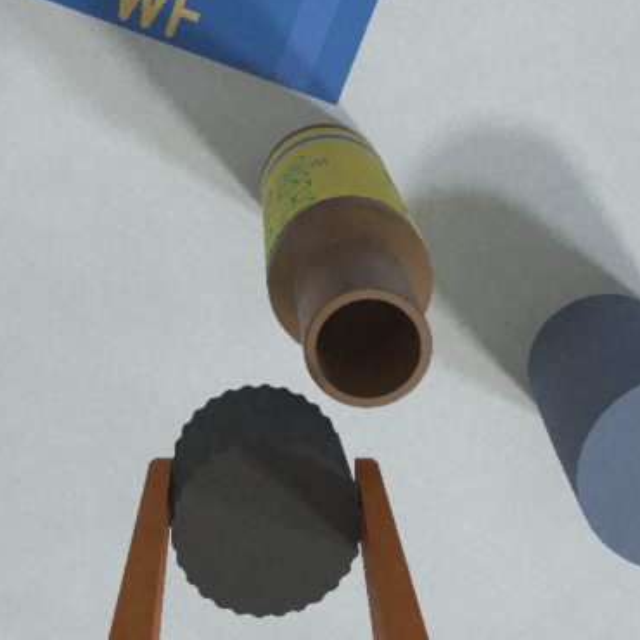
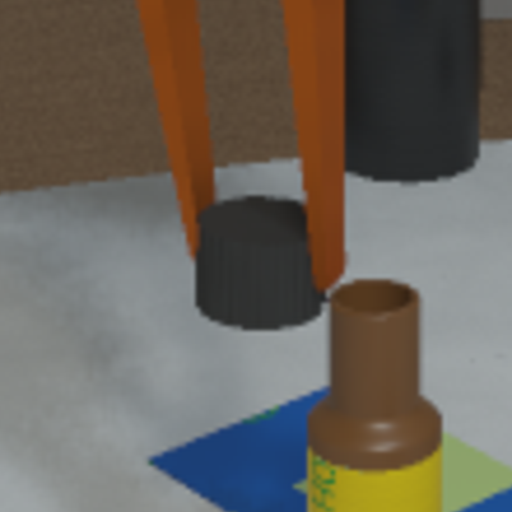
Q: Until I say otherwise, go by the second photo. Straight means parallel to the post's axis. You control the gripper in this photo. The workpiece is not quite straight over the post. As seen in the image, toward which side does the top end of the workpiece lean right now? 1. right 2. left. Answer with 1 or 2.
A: 1
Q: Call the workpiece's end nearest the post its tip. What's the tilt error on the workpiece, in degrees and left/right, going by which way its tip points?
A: 4.0° left
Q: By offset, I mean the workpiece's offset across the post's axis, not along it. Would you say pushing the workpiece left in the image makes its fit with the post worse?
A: Yes
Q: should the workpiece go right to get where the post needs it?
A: yes
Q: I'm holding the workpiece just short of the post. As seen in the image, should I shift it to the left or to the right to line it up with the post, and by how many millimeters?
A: To the right, 17.3 mm
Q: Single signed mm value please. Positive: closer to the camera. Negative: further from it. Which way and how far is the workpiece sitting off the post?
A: 5.1
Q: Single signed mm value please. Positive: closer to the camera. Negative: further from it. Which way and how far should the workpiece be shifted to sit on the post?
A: -5.1
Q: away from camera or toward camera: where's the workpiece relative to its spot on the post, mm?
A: toward camera, 5.1 mm
